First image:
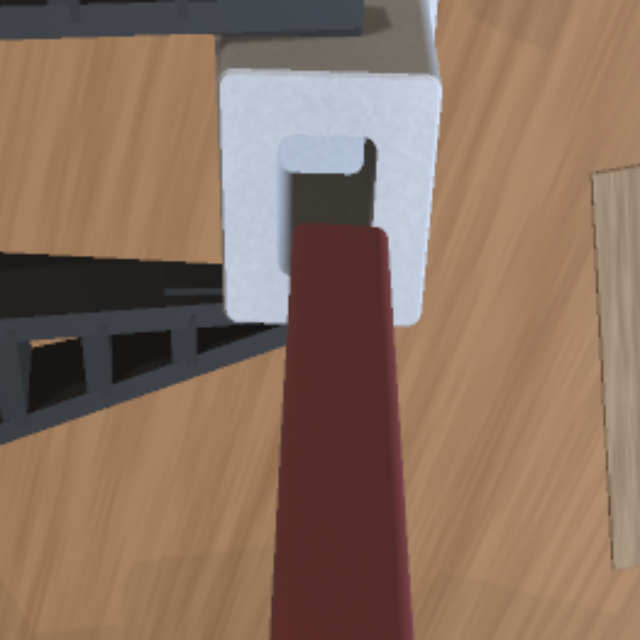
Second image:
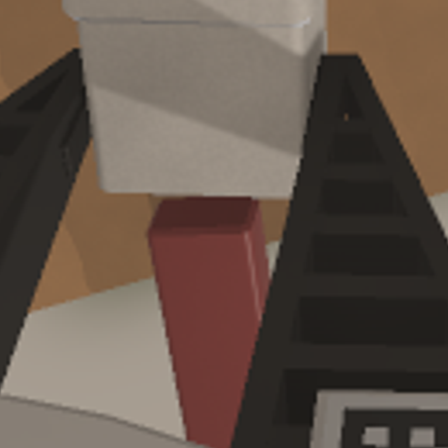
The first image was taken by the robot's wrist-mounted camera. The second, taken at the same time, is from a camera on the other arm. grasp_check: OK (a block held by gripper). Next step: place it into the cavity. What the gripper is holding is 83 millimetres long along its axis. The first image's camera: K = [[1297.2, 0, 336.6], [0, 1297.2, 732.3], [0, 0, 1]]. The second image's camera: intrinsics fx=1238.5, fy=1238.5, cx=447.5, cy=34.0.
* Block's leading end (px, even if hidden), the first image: (336, 293)
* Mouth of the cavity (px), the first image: (325, 209)
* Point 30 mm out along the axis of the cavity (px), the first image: (329, 360)
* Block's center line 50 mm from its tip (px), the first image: (336, 577)
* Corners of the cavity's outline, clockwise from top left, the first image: (277, 134), (378, 137), (369, 278), (277, 275)
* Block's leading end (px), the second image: (203, 211)
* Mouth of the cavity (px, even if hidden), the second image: (219, 151)
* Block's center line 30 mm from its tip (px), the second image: (229, 367)
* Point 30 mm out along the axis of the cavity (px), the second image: (232, 314)
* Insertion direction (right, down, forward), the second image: [0.01, -0.90, -0.44]
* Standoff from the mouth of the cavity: 1.15 cm
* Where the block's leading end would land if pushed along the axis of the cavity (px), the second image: (197, 146)
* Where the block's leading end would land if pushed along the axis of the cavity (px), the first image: (334, 239)

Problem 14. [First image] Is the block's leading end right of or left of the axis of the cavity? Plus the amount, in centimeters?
Right, 0.09 cm

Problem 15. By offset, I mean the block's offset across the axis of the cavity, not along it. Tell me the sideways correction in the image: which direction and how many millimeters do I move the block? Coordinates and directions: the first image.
Left, 0.9 mm

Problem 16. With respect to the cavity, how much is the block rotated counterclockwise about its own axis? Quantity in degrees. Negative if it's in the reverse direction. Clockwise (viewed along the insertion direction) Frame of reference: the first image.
-1.3

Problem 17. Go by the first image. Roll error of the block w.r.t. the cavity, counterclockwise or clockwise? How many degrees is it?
Clockwise, 1.3 degrees

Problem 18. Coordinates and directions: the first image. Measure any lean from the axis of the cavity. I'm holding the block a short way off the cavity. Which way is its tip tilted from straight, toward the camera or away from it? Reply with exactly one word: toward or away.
away

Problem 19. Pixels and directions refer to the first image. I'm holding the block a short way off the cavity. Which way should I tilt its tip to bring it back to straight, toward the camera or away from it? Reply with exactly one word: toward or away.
toward

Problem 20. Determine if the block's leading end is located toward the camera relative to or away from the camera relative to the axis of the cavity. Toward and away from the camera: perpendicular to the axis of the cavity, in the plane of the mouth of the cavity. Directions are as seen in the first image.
Away

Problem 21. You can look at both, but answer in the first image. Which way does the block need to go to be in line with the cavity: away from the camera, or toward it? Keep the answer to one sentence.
It needs to go toward the camera.

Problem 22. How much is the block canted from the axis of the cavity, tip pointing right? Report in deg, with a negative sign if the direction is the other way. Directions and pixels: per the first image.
0.9

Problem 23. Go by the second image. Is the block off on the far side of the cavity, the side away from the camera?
Yes

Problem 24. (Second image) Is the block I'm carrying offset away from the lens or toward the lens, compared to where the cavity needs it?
It's offset away from the lens.
